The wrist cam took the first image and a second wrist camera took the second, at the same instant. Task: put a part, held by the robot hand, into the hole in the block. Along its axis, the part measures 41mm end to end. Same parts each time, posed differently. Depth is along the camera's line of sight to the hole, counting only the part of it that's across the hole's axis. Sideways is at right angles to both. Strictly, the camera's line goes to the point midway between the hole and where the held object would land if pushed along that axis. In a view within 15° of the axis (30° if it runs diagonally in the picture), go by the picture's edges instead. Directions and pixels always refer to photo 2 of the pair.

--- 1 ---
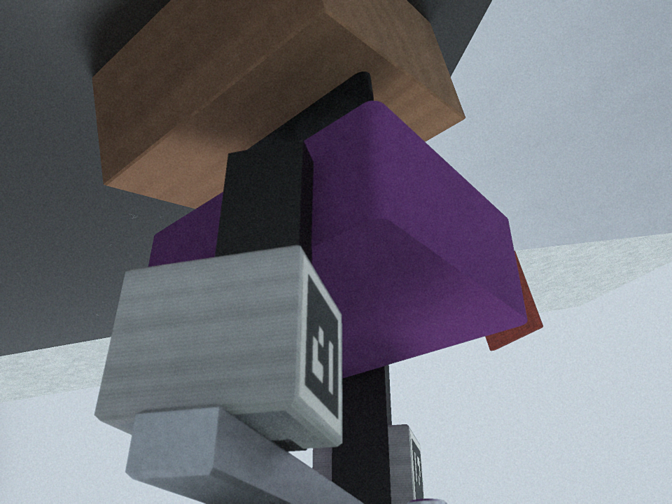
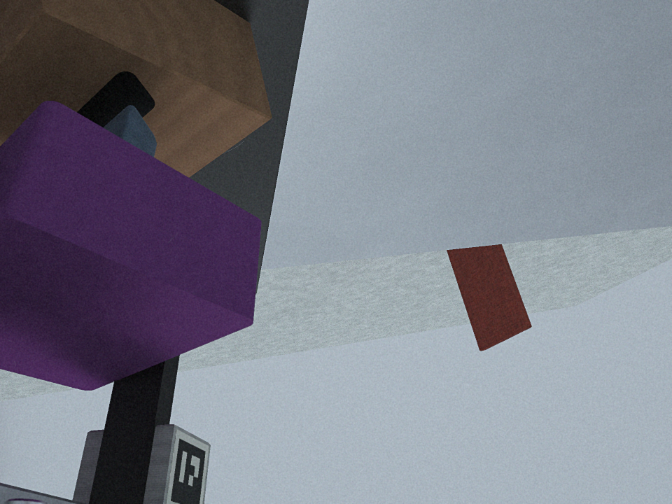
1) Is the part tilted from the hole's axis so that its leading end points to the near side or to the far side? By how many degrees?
Far side, 6.6 degrees
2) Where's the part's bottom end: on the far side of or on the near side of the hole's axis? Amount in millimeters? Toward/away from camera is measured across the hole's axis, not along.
Near side, 1.9 mm
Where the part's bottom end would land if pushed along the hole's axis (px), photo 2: (103, 120)
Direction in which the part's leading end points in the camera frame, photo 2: [0.00, -0.85, 0.53]

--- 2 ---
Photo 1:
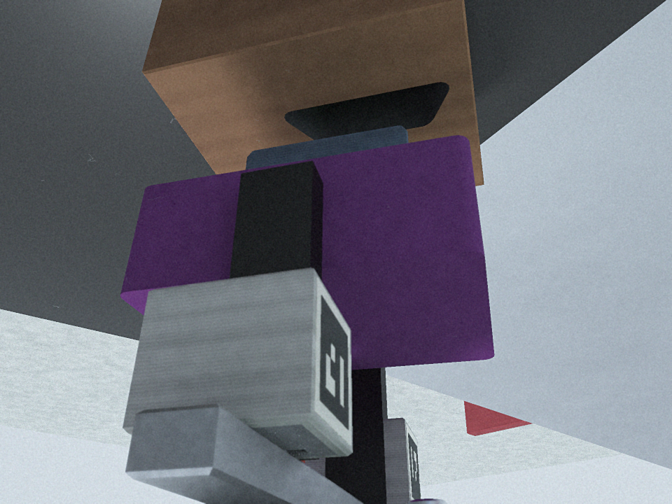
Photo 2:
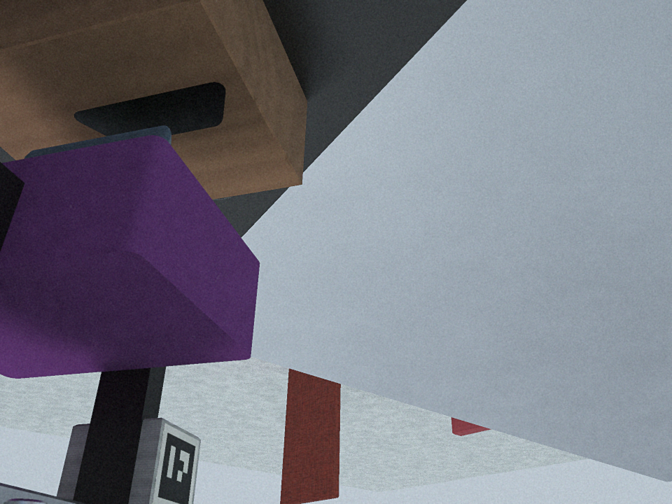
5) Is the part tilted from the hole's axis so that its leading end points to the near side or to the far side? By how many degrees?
Near side, 0.3 degrees
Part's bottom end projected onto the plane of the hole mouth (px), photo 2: (119, 114)
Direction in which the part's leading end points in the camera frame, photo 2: [0.02, -0.86, 0.51]

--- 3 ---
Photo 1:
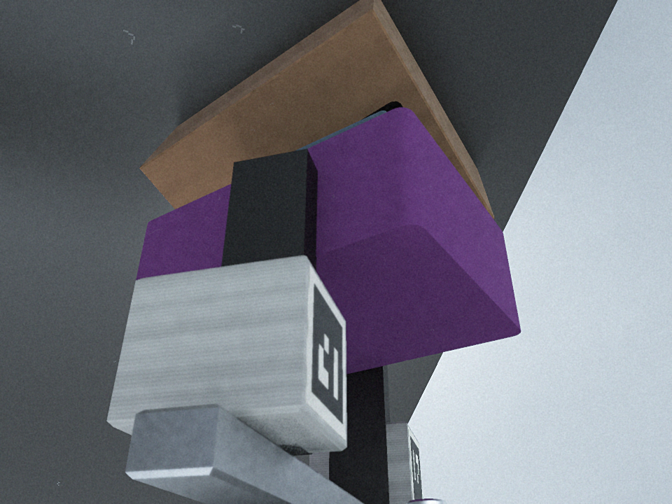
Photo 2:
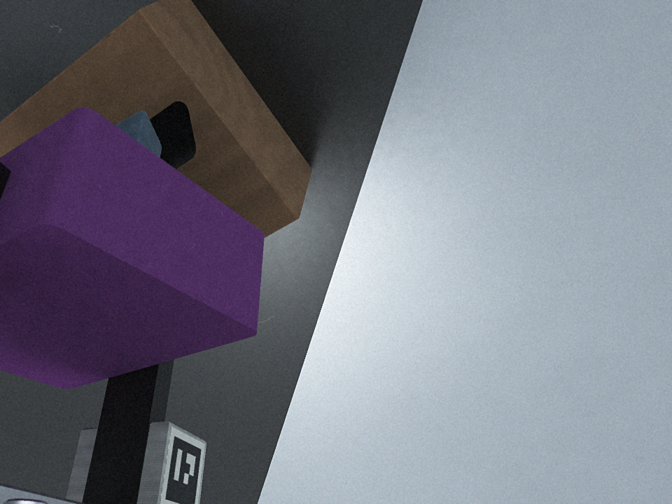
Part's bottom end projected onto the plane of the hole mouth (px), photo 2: (124, 138)
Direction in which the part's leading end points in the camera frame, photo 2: [0.00, -0.85, 0.53]
